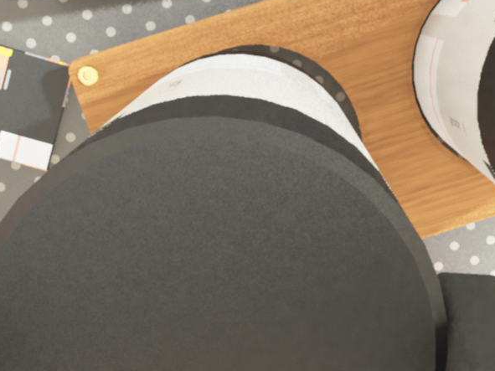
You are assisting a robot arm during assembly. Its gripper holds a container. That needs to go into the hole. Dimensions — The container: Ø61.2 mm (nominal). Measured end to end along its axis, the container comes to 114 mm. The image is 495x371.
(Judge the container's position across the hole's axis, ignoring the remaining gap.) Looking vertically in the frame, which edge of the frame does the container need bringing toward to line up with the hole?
The bottom edge
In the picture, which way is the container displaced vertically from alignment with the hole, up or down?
Up
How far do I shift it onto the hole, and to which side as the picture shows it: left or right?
4.0 mm to the right
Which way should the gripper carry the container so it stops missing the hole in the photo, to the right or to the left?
It should carry it to the right.
